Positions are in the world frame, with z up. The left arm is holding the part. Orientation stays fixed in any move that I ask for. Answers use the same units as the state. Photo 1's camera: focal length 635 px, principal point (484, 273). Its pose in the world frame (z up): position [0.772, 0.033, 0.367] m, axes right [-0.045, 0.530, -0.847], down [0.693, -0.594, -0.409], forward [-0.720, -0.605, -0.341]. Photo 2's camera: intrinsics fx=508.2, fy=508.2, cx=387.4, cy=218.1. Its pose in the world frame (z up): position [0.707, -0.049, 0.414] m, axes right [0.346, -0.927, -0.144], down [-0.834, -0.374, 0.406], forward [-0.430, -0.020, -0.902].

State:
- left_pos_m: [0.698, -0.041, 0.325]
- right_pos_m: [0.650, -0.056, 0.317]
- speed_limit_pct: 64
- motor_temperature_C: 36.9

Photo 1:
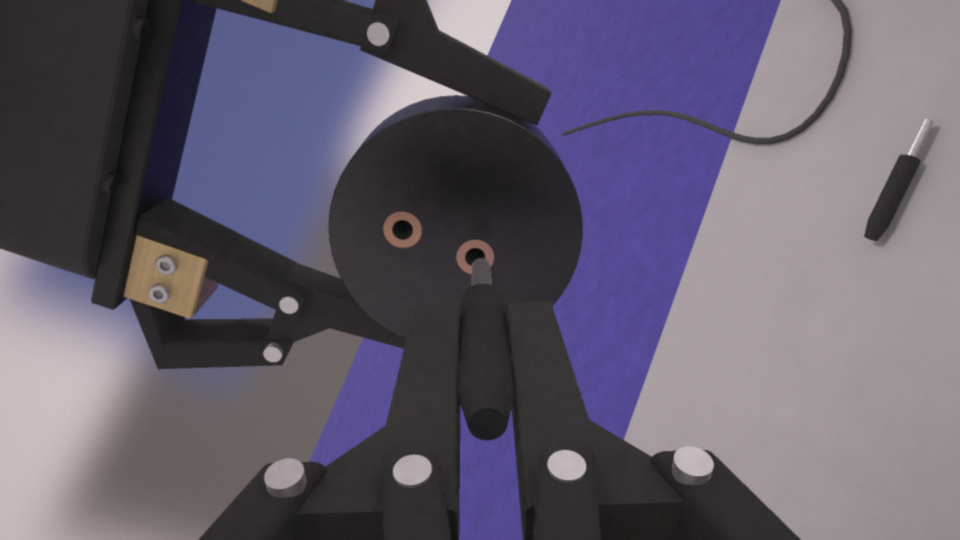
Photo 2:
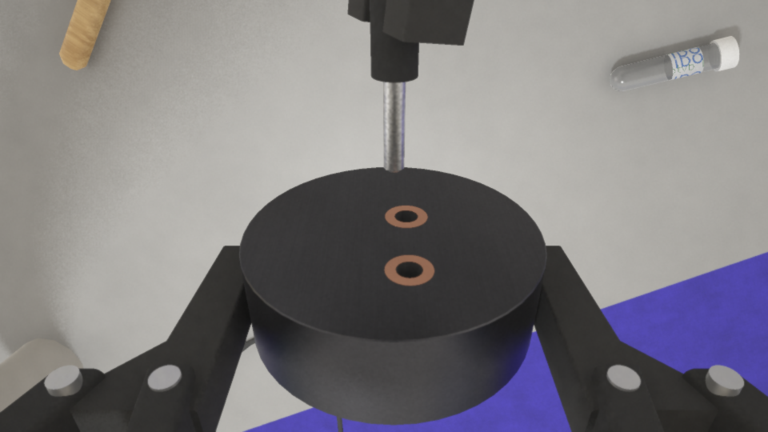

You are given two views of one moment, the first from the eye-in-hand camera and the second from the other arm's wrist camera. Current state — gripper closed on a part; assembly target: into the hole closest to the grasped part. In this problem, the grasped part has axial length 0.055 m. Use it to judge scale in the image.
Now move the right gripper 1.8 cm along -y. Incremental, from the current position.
[0.000, -0.018, 0.000]
